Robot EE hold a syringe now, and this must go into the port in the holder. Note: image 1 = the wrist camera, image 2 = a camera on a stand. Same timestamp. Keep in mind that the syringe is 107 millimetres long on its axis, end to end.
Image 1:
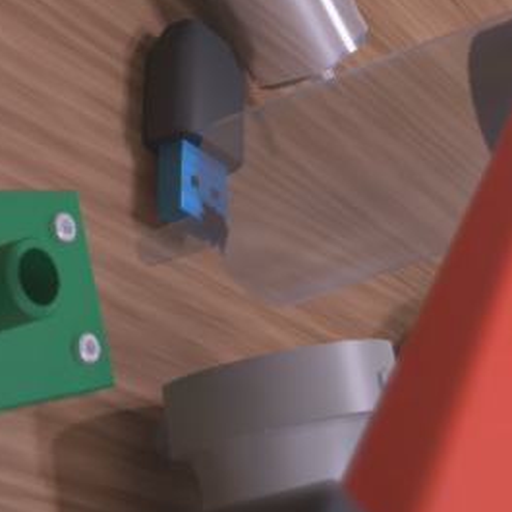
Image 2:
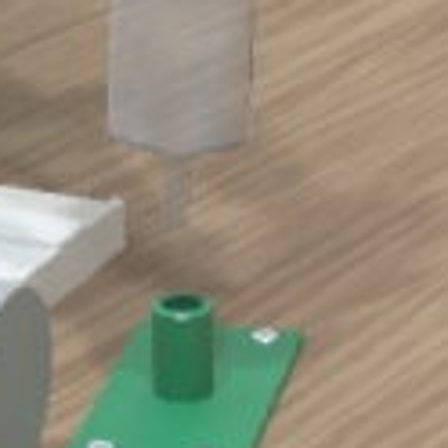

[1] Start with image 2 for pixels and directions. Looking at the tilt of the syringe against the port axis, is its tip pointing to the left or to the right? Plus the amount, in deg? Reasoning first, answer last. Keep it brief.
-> Tip at [175, 225]
30 mm back along its center line: [182, 39]
If it were straight, that would be at [173, 41]
The difference has a component of 8.7 px to the right
At about 6.57 px/mm, that's 8.7 / 6.57 = 1.3 mm
Its back end leans asin(1.3 / 30) = 2° that way, so its tip points to the left
Answer: Left, 2°
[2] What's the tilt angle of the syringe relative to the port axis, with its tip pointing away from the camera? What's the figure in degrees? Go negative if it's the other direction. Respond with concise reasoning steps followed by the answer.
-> If it were straight, the syringe would be seen about 69° from end-on
It's seen about 70° from end-on
Its back end leans 70 - 69 = 1° further from the camera, so its tip points nearer to the camera
Answer: -1
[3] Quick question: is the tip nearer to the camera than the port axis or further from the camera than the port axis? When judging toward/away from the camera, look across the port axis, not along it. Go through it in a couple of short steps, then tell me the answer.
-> Image 2: tip at [175, 225], port at [182, 303]
Image 1: tip at [146, 251], port at [39, 276]
Let g be the gap along the axis, d the offset away from image 2's camera, and s the offset to the right in image 2
s ≈ -0.9 mm
In image 2 it looks 12.3 mm out along the axis: 0.92 g + 0.39 d = 12.3
In image 1 it looks 11.4 mm out along the axis: 0.8 g - 0.6 d - 0.04 s = 11.4
Solving: g = 13.7 mm, d = -0.7 mm
Answer: Nearer
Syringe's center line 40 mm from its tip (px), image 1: [454, 140]
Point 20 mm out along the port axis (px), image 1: [187, 231]
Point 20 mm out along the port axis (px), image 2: [181, 184]
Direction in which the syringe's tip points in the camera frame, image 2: [0.01, 0.94, 0.34]
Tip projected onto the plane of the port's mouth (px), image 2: [176, 306]
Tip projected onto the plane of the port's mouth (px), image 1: [46, 282]
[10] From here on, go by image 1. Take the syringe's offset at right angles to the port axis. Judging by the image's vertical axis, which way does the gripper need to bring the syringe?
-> Up
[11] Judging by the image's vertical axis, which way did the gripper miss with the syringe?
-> Down
